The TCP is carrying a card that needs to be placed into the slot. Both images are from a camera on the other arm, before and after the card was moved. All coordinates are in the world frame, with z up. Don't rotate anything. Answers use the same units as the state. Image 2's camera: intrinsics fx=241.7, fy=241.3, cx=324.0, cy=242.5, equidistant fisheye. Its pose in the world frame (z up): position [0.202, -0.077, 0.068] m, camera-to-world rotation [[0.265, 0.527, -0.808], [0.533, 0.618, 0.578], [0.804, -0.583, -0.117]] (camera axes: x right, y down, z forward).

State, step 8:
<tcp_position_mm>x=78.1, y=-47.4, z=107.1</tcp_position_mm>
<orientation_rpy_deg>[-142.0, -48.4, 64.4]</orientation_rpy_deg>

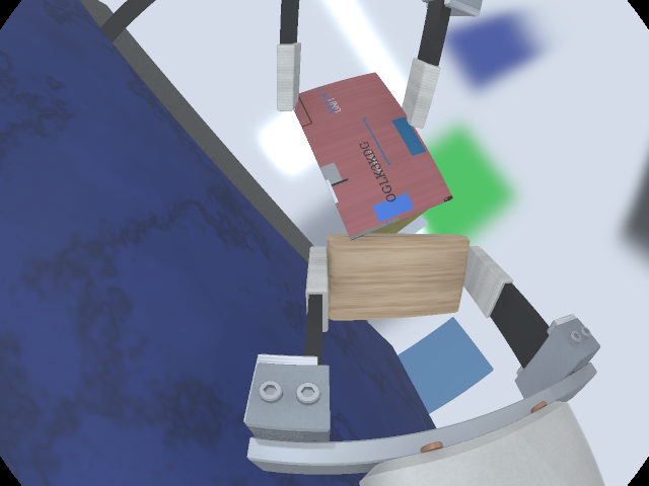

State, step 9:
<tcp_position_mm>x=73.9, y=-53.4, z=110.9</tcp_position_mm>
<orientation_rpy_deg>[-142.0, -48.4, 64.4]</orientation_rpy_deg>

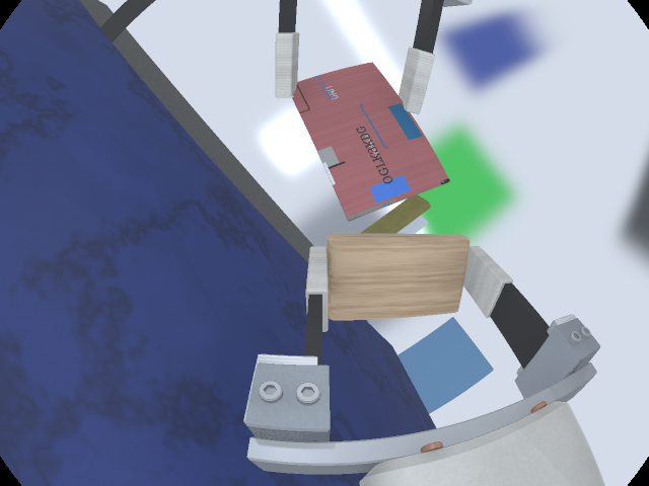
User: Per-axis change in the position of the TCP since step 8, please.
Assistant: x=-4.2, y=-6.0, z=3.8
